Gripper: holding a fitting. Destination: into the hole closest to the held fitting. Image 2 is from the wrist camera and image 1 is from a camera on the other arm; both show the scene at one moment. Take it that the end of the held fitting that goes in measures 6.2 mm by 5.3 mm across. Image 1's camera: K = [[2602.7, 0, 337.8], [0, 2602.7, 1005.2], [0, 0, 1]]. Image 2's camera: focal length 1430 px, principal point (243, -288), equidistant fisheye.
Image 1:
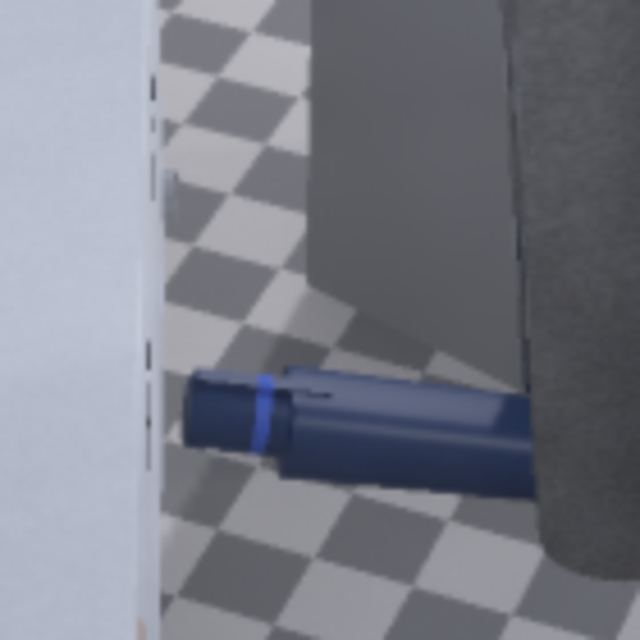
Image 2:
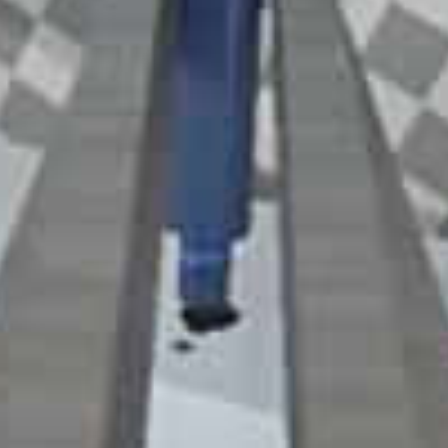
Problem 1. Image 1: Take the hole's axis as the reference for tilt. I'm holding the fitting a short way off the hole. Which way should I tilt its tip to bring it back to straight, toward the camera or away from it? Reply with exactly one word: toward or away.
away

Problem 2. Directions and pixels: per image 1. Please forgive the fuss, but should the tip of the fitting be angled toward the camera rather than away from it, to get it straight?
No

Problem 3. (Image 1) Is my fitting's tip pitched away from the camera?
No.

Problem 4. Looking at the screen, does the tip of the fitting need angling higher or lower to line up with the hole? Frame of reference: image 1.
Lower

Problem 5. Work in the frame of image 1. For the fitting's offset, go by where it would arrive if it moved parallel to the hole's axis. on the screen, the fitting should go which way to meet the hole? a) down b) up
a
